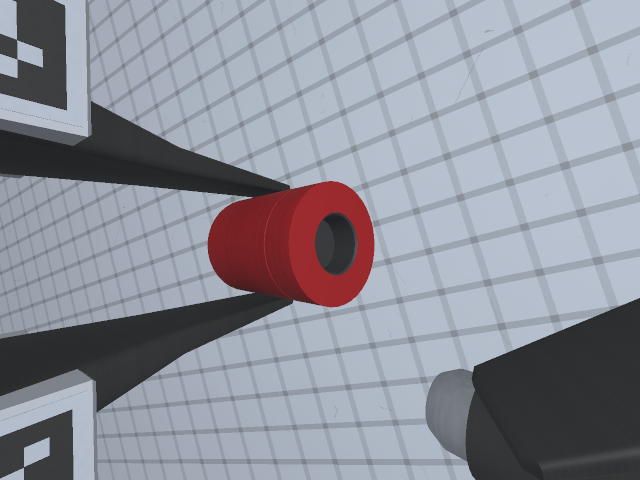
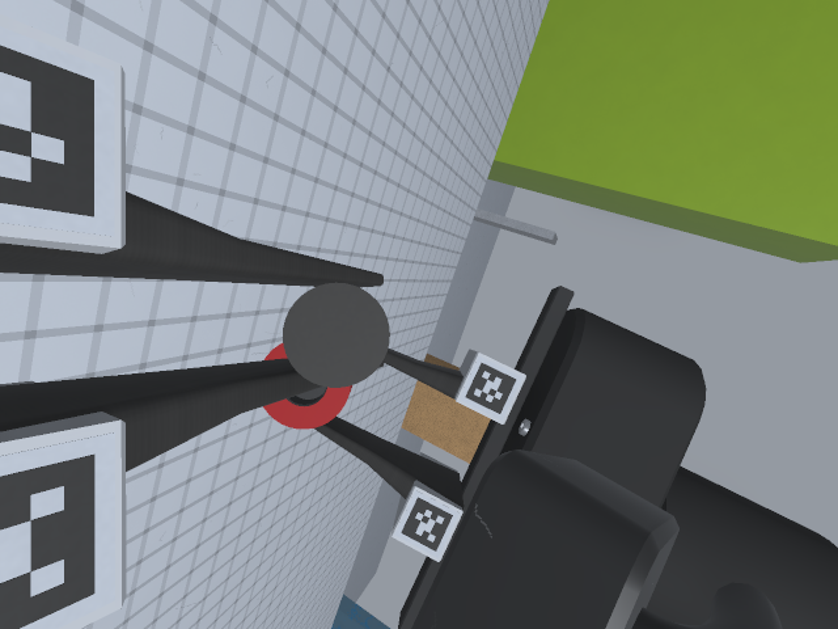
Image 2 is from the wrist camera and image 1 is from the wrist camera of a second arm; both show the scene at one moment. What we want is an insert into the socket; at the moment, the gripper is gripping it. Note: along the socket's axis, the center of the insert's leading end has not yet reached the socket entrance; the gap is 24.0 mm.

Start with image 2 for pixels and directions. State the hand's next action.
Swing the insert's tail end 4° left, pivoting on its tip. Shift the insert 14.1 mm left and 21.1 mm down in the image. Then guide it straight in.
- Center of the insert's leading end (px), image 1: [441, 402]
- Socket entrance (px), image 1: [337, 243]
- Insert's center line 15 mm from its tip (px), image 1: [560, 452]
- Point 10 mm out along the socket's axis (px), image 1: [374, 243]
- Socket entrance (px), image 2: [304, 383]
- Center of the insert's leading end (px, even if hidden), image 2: [343, 316]
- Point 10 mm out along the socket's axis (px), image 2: [297, 390]
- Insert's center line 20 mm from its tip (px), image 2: [341, 322]
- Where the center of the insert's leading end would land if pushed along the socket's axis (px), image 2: [351, 314]
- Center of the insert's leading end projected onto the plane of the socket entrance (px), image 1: [330, 361]
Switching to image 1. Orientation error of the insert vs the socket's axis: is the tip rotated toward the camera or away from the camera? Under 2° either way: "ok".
Away
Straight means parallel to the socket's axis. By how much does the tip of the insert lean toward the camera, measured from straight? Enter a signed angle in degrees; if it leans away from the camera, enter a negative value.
-5°
